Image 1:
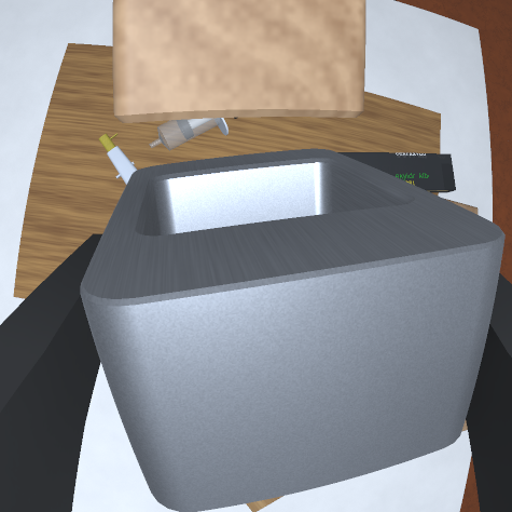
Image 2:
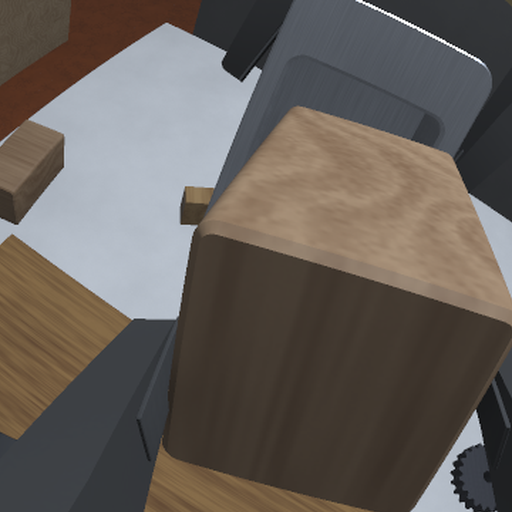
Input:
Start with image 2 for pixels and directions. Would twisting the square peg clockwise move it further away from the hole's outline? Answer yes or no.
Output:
No
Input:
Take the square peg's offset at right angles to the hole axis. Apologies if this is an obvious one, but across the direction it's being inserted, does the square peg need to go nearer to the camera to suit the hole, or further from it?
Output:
nearer
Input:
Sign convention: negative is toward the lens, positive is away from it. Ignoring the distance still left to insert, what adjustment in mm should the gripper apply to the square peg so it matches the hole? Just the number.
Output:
-7
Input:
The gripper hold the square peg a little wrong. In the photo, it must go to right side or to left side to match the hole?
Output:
Left side
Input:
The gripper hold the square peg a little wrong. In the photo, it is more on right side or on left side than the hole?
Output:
Right side
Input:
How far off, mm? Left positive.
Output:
-3 mm
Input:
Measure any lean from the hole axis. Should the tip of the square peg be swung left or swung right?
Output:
It should be swung left.
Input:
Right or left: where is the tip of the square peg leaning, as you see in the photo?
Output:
right
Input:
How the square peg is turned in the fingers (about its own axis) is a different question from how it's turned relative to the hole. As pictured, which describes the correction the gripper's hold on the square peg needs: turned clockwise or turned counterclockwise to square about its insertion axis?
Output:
It needs to be turned counterclockwise.
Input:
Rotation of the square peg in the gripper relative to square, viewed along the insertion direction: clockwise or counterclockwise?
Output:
Clockwise
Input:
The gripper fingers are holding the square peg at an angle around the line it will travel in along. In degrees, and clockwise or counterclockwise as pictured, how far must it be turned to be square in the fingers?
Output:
15 degrees, counterclockwise
